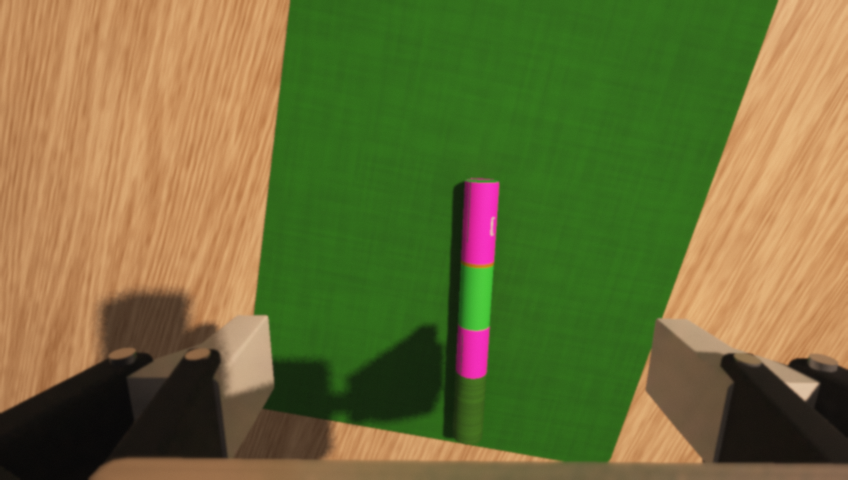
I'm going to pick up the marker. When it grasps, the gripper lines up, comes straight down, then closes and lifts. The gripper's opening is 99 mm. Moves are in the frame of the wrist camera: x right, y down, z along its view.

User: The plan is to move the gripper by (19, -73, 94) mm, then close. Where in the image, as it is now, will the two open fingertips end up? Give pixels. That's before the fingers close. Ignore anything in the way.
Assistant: (379, 147) and (592, 149)

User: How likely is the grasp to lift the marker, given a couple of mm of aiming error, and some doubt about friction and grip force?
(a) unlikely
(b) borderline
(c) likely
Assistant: a

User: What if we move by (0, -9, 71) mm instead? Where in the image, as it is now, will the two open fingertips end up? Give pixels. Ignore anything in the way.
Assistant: (327, 289) and (566, 291)
